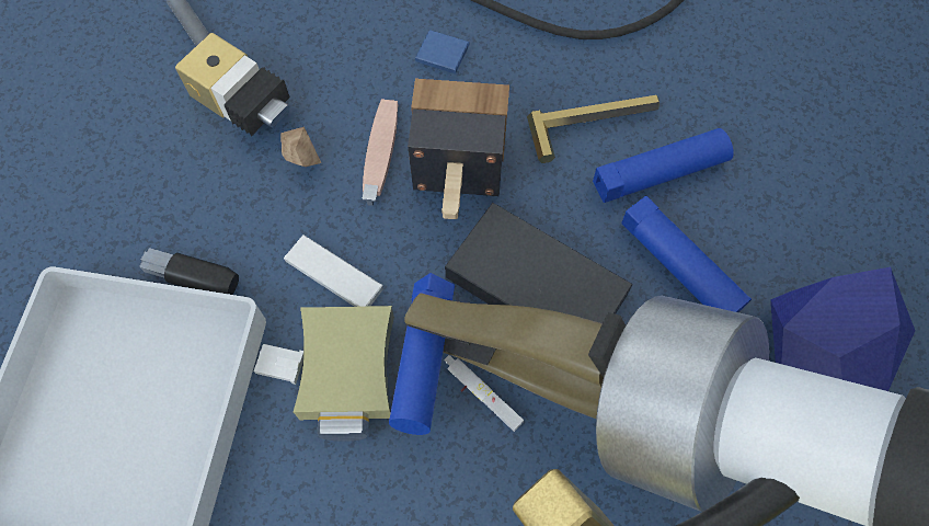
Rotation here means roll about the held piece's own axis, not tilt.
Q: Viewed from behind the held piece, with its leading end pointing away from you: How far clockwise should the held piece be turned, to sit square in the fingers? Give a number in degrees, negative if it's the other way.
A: +28

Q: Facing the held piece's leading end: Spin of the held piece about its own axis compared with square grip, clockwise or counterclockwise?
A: Clockwise

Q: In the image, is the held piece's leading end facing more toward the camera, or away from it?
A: Away
